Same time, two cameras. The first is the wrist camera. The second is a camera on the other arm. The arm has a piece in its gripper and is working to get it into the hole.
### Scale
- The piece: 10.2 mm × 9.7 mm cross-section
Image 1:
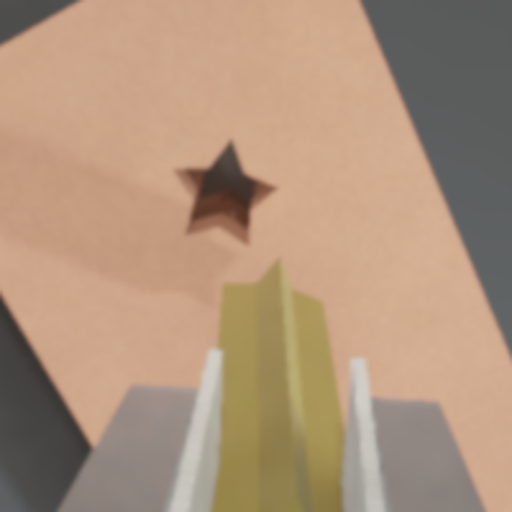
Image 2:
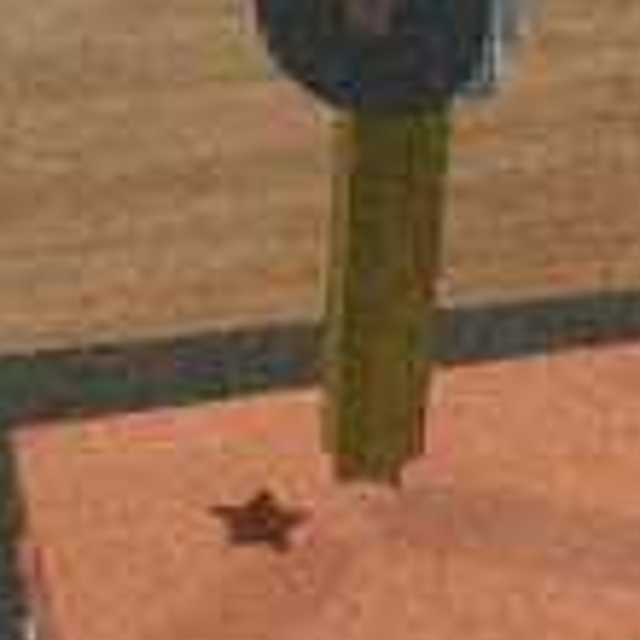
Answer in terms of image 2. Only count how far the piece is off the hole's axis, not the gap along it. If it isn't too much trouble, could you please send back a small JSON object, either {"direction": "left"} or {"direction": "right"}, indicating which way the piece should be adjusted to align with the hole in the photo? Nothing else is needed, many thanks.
{"direction": "left"}

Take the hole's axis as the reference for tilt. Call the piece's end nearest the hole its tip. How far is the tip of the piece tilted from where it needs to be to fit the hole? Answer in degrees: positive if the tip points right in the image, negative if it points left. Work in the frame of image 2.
-2°

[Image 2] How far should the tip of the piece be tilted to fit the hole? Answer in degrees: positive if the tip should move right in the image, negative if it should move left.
+2°

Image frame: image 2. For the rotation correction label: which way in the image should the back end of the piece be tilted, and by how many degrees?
Left, 2°

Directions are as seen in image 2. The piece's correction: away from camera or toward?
Toward the camera.
